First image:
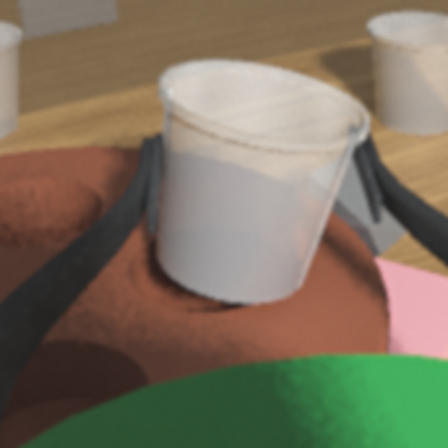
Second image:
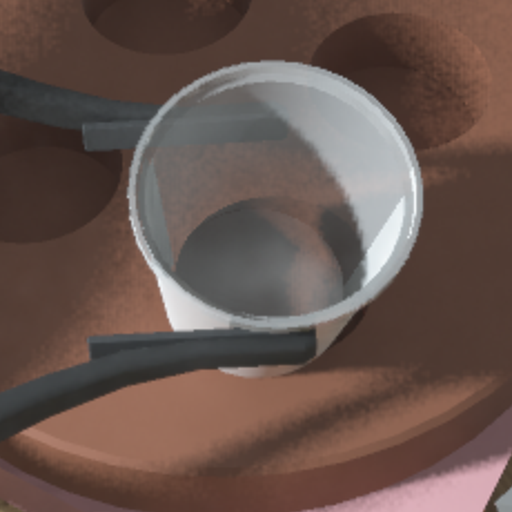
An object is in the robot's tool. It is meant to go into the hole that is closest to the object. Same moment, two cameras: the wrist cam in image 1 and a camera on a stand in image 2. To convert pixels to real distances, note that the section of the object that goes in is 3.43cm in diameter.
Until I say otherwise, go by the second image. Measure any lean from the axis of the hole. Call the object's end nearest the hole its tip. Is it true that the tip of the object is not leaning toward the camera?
Yes

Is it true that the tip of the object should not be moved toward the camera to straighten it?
No

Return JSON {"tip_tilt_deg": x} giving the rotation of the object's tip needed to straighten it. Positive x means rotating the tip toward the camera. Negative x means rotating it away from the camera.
{"tip_tilt_deg": 11}

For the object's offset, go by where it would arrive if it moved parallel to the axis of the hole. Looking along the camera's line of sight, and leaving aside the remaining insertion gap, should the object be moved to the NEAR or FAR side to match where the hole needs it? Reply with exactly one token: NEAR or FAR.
FAR

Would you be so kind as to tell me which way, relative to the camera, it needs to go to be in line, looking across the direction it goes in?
Away from the camera

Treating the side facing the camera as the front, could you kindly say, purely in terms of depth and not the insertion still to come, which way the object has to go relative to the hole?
Toward the back

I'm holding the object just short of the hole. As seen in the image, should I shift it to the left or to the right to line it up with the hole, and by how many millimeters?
To the right, 3.2 mm

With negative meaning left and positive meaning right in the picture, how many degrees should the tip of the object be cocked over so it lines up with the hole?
3°

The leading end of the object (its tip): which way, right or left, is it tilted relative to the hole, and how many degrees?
Left, 3°

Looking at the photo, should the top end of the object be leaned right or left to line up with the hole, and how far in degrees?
Left, 3°
